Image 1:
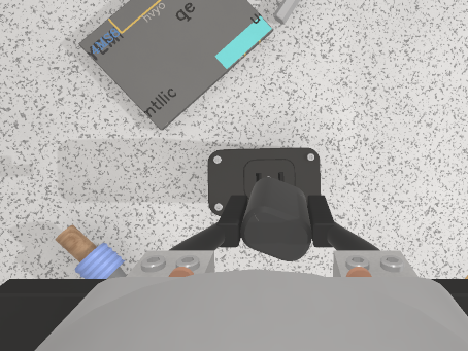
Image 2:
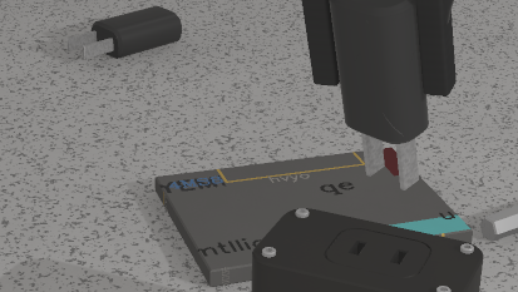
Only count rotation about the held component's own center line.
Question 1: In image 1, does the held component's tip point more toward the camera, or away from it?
Away

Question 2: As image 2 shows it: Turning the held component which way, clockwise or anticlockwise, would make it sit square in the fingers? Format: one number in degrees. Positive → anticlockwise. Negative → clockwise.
22

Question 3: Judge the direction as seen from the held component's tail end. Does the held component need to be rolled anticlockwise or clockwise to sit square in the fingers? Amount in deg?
Anticlockwise, 22°

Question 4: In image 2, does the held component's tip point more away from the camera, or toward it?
Away
